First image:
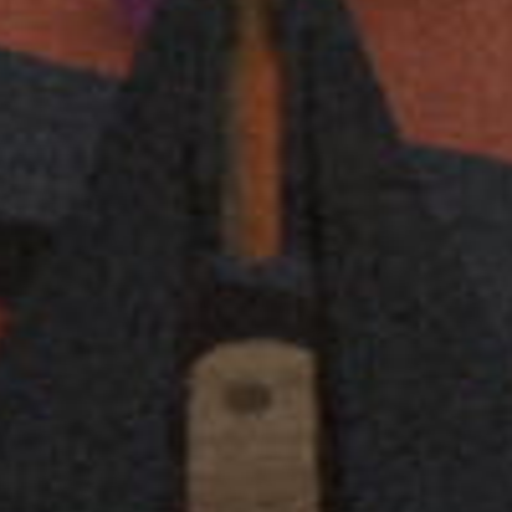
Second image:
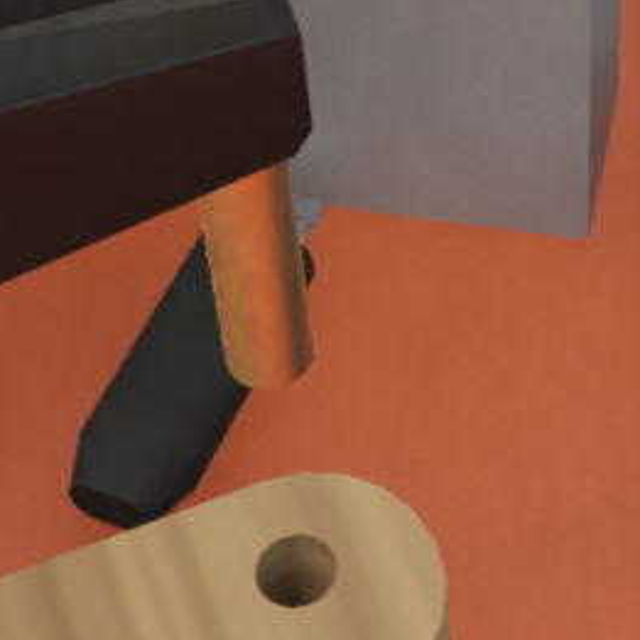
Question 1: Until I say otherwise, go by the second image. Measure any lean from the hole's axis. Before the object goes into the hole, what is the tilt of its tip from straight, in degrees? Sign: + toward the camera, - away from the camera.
+2°
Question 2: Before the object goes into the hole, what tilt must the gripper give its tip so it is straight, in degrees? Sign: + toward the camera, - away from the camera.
-2°
